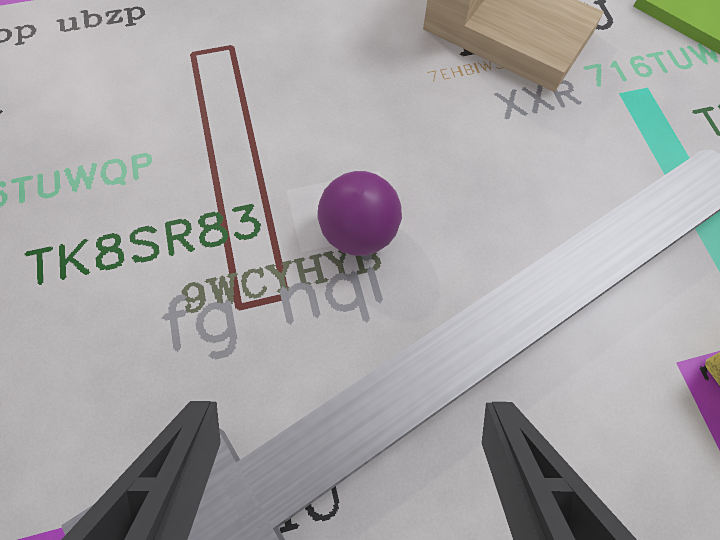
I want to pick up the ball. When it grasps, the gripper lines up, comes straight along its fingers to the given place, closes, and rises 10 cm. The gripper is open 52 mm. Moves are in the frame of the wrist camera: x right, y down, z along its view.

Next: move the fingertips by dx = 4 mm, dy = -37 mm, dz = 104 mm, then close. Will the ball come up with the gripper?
No.

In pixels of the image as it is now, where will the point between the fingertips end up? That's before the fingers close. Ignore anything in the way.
(365, 251)

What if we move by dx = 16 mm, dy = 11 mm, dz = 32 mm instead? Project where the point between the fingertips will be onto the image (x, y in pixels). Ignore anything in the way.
(416, 430)
